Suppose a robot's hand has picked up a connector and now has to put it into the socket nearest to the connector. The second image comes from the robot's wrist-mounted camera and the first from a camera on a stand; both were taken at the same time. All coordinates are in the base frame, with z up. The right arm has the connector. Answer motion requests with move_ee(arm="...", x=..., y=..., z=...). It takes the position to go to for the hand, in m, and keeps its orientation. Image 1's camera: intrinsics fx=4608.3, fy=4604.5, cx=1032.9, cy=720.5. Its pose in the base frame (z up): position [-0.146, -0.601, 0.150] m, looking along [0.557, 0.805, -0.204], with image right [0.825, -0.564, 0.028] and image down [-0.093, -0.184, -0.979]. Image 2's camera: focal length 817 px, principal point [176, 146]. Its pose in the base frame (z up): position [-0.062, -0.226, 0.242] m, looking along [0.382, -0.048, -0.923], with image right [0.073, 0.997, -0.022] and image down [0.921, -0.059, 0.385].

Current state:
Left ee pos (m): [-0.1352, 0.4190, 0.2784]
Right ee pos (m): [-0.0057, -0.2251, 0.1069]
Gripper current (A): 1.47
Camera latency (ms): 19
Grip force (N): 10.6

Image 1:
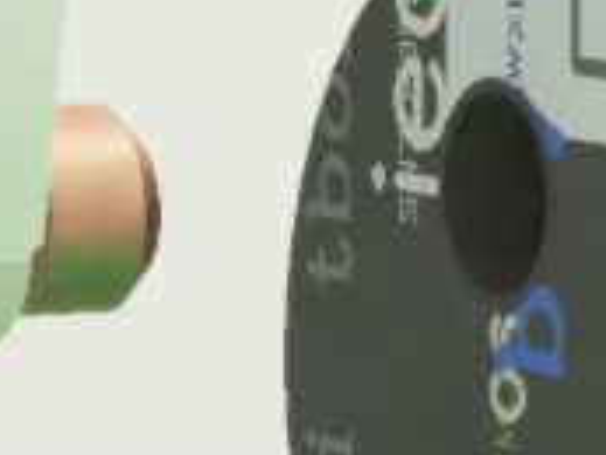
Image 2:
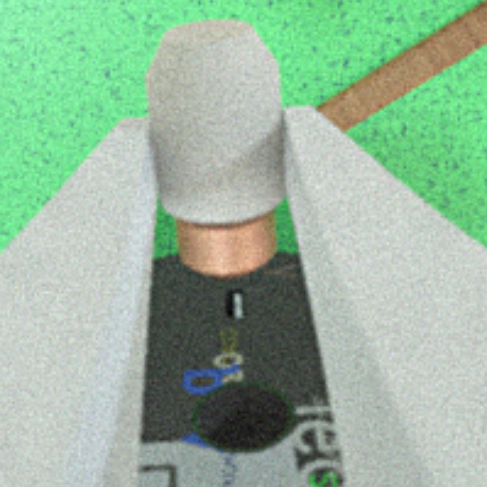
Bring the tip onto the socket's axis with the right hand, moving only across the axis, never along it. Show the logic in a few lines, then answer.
Now at [-0.0057, -0.2251, 0.1069]
Move by [0.0000, 0.0000, -0.0001]
x: -0.0057 + 0.0000 = -0.0057
y: -0.2251 + 0.0000 = -0.2251
z: 0.1069 - 0.0001 = 0.1068
So: move_ee(arm="right", x=-0.0057, y=-0.2251, z=0.1068)
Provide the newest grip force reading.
10.6 N
